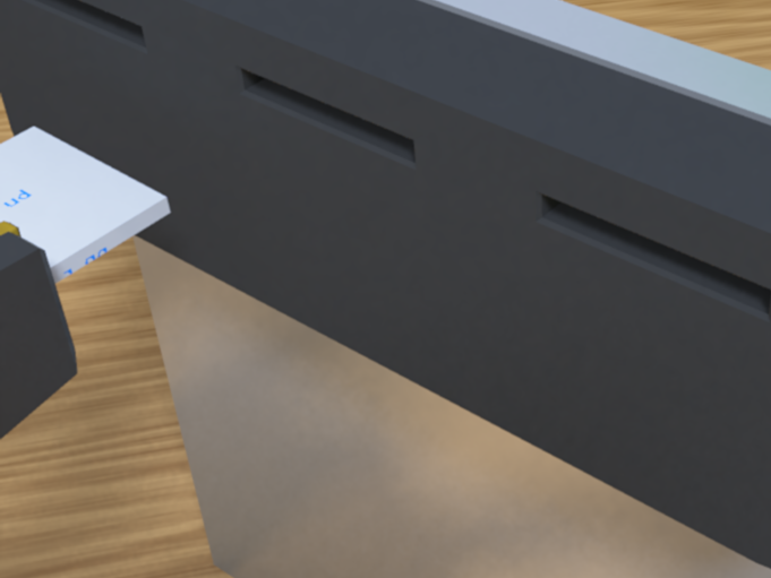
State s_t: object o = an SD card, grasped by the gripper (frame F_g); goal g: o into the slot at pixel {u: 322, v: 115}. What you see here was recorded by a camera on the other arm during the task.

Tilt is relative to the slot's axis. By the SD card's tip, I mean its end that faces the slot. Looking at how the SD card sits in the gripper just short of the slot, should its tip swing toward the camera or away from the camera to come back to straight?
Its tip should swing 2.4° away from the camera.
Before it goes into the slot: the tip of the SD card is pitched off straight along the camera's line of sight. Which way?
Toward the lens
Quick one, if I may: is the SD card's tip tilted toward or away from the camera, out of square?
Toward
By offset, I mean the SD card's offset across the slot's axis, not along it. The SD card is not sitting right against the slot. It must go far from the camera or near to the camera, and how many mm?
Near to the camera, by 29 mm.
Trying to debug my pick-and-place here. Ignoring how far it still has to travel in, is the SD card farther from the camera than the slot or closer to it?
Farther
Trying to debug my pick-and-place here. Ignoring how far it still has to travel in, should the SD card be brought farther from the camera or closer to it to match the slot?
Closer
